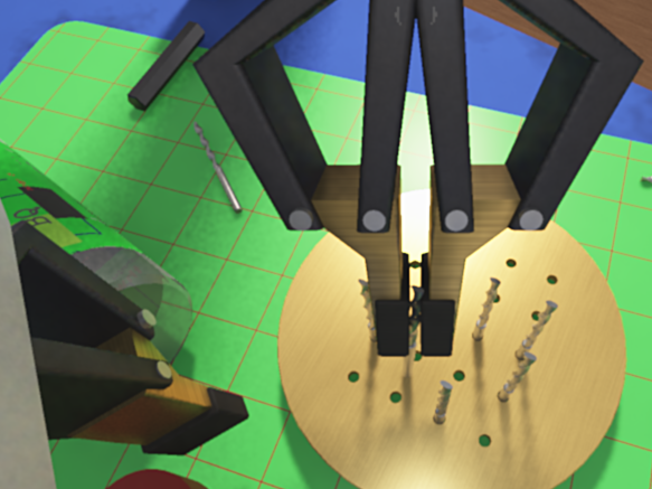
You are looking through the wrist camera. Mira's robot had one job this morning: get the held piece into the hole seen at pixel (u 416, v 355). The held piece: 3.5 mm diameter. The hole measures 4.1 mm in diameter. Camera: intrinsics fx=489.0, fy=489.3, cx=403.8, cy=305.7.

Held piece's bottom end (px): (407, 373)
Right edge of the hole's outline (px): (422, 355)
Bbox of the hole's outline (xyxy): [410, 350, 422, 361]
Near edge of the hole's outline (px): (416, 361)
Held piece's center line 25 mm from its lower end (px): (410, 342)
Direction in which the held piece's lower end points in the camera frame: [-0.04, 0.47, 0.88]
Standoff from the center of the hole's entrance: 0 mm
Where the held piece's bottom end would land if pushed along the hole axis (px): (407, 373)
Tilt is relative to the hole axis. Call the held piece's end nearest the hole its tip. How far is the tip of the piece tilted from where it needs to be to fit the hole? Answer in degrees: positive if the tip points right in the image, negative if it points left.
-4°
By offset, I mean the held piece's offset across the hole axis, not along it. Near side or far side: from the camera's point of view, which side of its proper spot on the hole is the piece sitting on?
Near side
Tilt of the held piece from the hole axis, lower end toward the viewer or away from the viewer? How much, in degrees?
4° toward
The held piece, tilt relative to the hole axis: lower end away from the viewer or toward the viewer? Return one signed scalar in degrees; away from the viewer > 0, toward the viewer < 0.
-4
